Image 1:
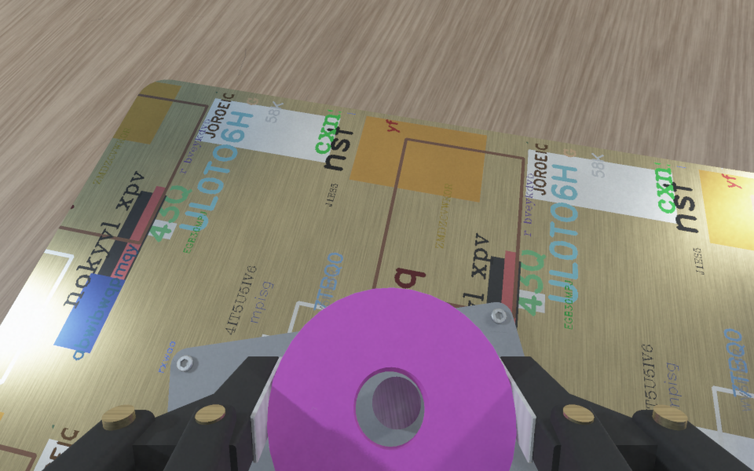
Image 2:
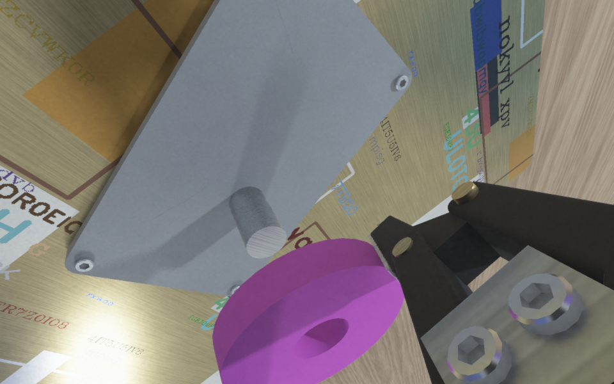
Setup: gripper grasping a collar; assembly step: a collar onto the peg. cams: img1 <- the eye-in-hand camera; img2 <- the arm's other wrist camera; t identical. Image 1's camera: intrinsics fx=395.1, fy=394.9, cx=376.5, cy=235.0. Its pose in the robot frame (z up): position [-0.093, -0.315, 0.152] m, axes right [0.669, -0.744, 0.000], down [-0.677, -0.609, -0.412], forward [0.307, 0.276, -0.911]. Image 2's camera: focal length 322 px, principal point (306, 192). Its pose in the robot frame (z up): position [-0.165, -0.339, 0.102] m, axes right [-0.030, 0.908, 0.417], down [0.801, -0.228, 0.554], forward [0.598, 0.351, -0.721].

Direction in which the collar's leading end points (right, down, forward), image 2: [-0.42, -0.55, 0.72]
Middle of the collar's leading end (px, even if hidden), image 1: (390, 407)
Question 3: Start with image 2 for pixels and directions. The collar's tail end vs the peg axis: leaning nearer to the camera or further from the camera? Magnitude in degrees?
0 degrees
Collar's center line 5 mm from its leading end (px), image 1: (390, 407)
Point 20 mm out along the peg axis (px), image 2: (289, 289)
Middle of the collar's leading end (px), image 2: (306, 308)
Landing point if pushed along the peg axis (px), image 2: (269, 235)
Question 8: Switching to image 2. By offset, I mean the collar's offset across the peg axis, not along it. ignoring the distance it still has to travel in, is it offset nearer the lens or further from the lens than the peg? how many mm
nearer the lens, 2.8 mm
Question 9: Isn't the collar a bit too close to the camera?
Yes
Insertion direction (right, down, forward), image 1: [0.00, 0.41, 0.91]
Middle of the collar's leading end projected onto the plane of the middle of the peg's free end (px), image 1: (386, 409)
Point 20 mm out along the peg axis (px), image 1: (400, 400)
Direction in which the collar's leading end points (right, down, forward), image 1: [0.00, 0.41, 0.91]
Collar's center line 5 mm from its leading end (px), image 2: (314, 324)
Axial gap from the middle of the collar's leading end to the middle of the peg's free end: 29.5 mm
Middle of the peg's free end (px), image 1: (396, 402)
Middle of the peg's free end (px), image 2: (267, 242)
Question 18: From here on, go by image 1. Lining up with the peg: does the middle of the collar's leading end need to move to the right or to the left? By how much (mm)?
Right, 2.8 mm
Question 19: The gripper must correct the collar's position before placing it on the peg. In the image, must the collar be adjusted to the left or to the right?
To the right
